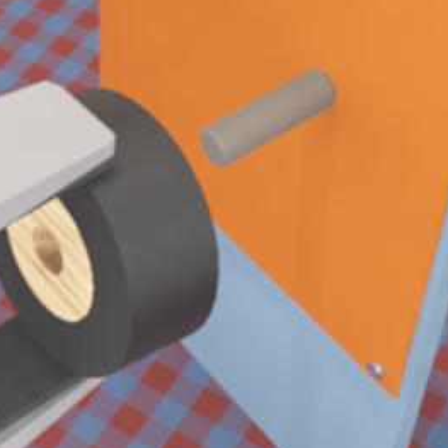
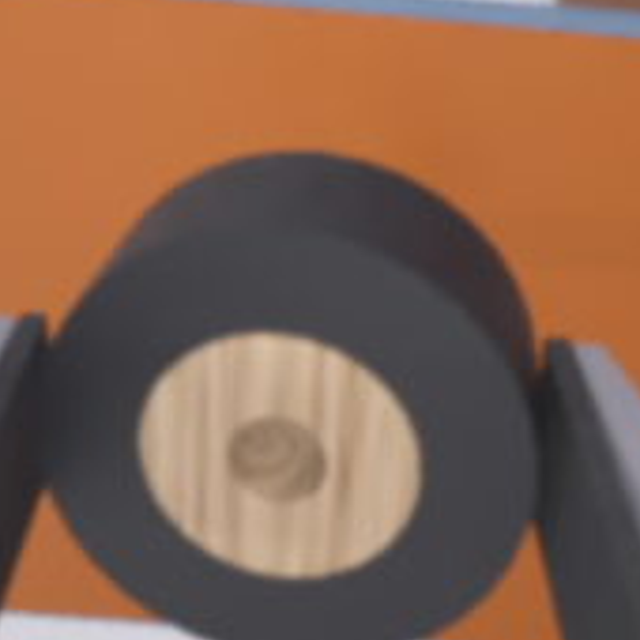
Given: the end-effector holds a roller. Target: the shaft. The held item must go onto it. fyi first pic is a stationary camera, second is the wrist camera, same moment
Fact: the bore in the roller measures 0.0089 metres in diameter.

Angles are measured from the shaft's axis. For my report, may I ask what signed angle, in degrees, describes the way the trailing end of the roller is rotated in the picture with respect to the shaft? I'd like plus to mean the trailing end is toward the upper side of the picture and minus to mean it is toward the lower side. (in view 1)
+5.3°

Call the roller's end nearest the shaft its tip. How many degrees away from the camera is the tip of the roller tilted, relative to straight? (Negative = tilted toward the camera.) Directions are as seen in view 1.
7.3°

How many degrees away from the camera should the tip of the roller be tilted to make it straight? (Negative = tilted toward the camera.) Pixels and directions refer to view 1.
-7.3°

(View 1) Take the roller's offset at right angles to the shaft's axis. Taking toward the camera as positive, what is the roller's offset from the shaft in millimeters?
19.1 mm
